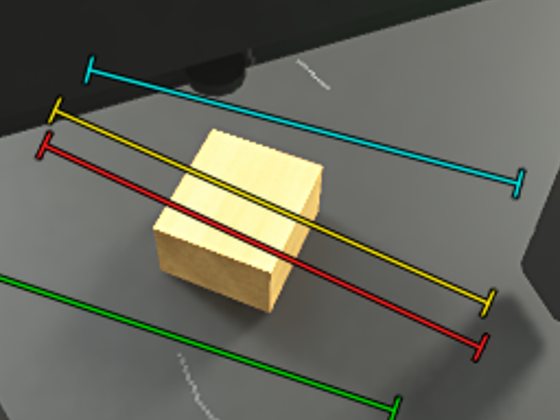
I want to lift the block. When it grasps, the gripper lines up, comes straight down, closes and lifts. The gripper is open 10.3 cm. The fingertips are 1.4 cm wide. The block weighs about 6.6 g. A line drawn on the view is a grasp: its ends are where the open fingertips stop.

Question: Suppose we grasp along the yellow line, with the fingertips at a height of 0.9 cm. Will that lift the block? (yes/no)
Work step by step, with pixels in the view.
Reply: Open fingertips: [54, 110] and [488, 303]
Way in: clear.
The fingers overlap it by 0.7 cm from their tips.
Width at the pads: 2.5 cm
Once gripped, the pads press on it head-on.
Weight: about 6.6 g
Center of mass: [240, 218], 0.5 cm horizontally from the middle of where it's gripped
The pads can hold that.
Answer: yes
